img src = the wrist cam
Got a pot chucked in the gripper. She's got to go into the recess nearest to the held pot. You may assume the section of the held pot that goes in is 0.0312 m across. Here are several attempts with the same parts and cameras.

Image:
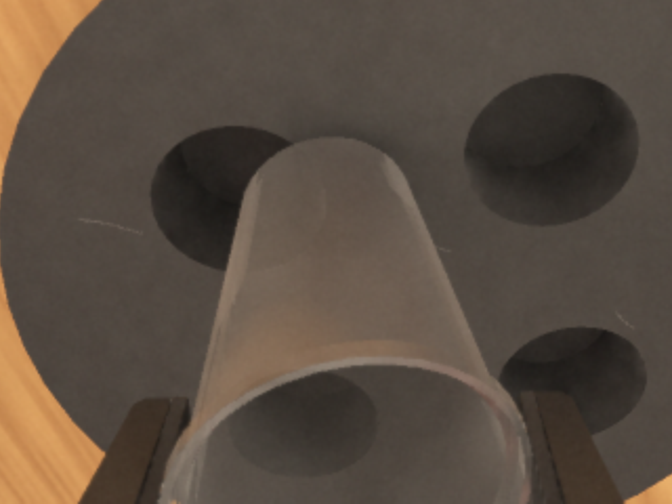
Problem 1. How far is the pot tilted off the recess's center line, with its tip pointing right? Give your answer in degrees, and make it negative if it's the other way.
-6

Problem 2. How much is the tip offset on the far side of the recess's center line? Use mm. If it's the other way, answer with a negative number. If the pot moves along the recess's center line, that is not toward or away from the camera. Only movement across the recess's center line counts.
-4.5
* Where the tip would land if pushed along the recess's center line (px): (329, 196)

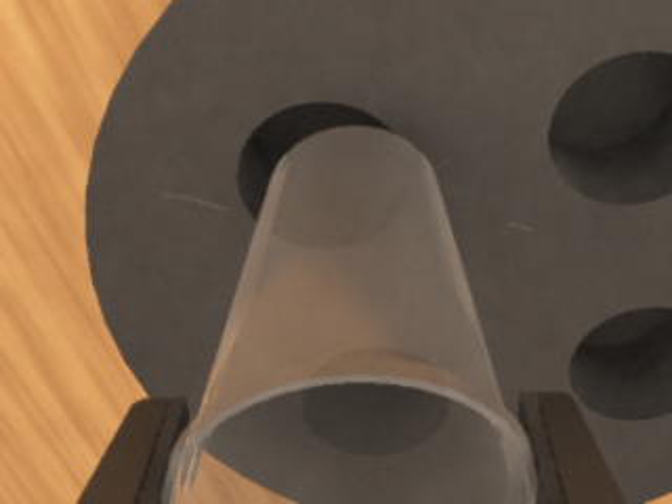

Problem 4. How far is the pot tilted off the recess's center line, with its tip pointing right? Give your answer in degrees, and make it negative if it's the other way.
-2
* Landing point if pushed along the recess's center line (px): (354, 179)

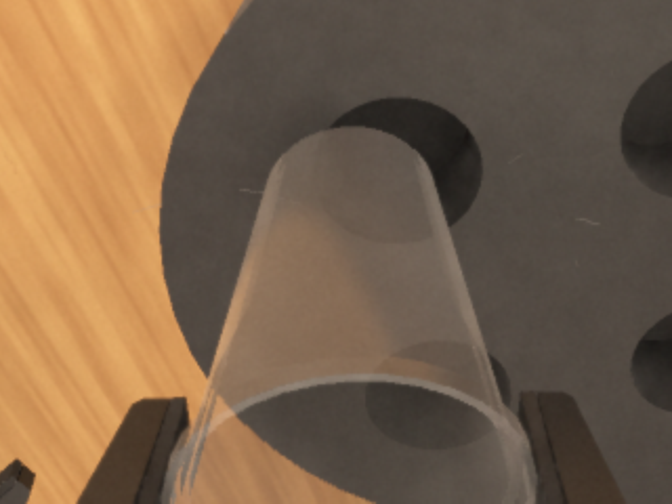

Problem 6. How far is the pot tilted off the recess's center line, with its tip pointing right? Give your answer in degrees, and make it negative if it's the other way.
-2

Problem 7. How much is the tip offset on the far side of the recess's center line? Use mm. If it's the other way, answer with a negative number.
0.6
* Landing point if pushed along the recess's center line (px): (351, 176)

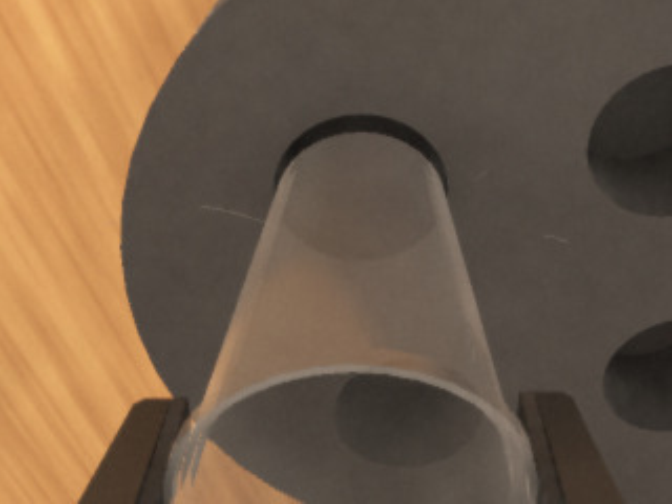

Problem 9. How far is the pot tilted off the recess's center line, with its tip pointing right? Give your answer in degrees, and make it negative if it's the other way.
0

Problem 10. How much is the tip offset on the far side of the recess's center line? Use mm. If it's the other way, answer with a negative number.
0.1
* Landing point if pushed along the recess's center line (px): (361, 191)

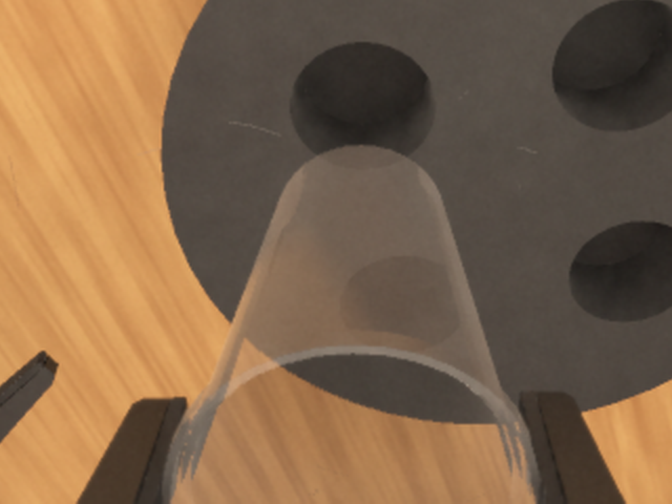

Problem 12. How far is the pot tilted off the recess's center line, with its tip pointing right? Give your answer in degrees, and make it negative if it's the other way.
0

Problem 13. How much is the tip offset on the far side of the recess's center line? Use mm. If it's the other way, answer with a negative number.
5.9
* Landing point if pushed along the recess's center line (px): (363, 130)

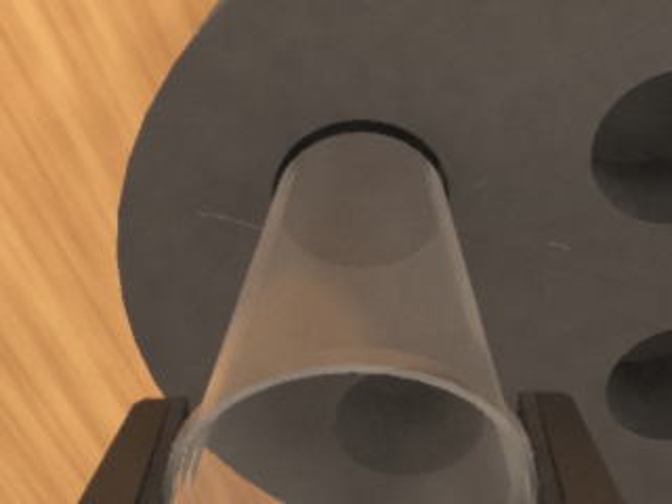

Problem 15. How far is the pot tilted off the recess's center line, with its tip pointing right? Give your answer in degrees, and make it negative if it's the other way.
0

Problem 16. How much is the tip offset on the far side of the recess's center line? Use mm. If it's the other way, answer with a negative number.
0.0
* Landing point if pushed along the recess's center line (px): (361, 197)

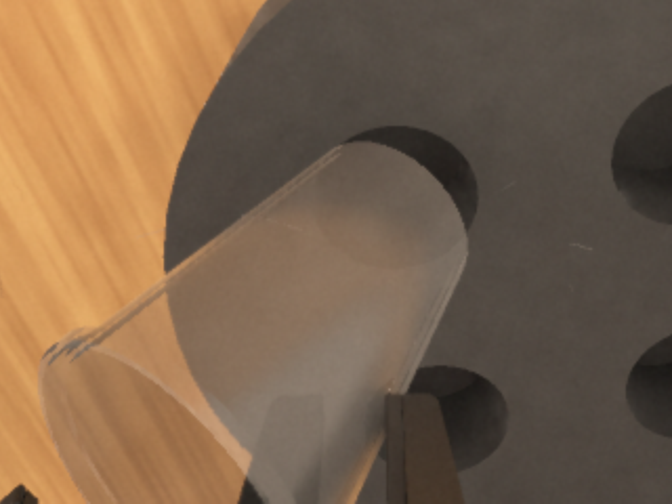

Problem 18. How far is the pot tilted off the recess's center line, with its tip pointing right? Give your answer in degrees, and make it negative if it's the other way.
30

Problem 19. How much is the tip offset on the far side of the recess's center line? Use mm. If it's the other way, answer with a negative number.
-5.6
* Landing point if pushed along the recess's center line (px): (383, 176)

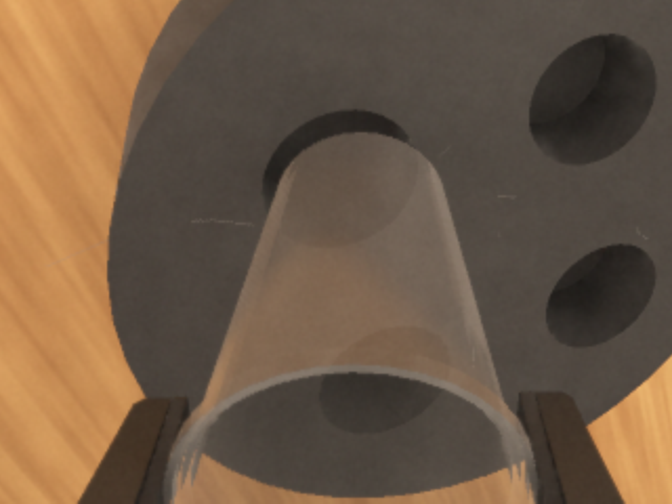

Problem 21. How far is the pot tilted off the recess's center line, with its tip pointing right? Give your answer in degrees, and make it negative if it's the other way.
15

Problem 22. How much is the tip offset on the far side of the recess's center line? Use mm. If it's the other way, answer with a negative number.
-4.7
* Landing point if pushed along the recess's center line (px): (342, 160)
